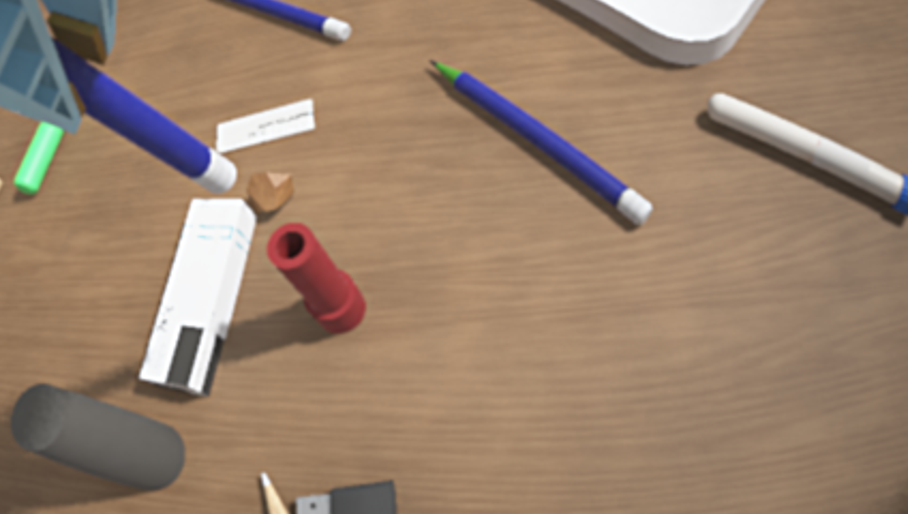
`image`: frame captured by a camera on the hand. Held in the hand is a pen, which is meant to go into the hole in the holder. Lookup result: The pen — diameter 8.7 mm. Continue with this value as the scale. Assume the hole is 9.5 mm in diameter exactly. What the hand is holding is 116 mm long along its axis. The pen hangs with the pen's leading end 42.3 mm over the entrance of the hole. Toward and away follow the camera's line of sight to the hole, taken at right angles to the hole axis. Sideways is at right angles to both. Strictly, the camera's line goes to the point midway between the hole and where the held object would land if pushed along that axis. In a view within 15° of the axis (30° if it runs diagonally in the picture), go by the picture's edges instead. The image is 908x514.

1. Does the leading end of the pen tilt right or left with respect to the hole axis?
Right
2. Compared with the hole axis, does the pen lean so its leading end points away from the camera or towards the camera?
Away
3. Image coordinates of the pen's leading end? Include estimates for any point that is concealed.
x=222, y=178
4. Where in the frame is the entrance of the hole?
x=290, y=245
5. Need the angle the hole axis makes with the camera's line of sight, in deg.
33
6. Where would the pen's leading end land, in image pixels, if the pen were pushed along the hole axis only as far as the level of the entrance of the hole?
x=282, y=250
